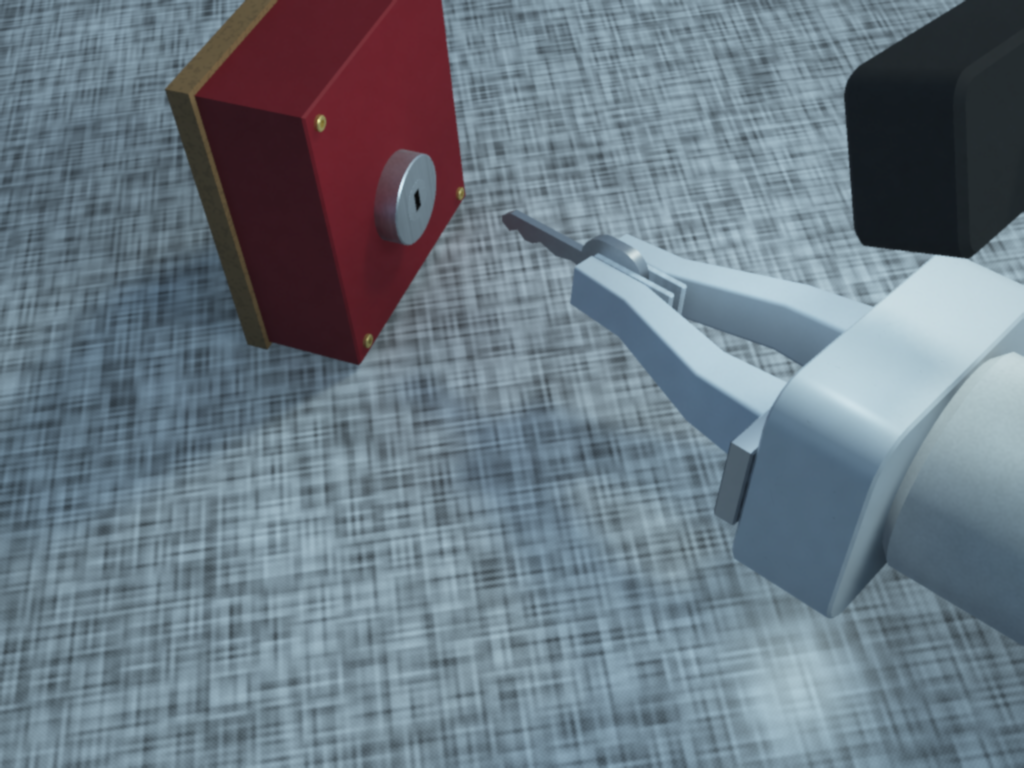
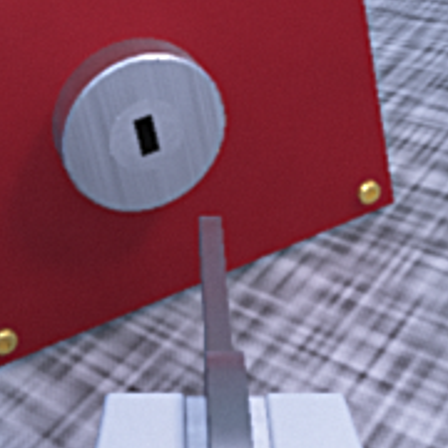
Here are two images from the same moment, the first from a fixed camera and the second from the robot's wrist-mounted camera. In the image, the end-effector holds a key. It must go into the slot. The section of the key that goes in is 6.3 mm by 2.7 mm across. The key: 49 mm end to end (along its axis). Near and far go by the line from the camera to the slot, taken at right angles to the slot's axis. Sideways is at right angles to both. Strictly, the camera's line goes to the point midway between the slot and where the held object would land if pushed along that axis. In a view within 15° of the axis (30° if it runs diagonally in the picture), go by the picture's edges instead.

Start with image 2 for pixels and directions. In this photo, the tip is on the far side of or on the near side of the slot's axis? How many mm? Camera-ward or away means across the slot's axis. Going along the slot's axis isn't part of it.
1.2 mm to the near side

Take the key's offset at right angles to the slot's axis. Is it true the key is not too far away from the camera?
Yes

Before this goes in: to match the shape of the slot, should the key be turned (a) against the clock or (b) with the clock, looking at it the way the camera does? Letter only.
a

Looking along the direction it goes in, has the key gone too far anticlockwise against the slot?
No

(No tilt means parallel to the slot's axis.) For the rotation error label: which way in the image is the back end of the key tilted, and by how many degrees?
Left, 18°

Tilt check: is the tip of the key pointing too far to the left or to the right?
right
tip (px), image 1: [505, 216]
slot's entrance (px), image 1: [417, 200]
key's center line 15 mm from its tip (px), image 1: [545, 238]
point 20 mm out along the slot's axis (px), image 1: [480, 214]
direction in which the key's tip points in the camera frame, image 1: [-0.75, -0.47, 0.47]
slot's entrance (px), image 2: [146, 135]
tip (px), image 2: [209, 223]
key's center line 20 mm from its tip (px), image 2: [216, 334]
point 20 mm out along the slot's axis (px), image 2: [191, 200]
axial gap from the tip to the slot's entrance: 27.8 mm
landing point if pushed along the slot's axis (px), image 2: [144, 128]
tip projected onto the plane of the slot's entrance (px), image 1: [416, 197]
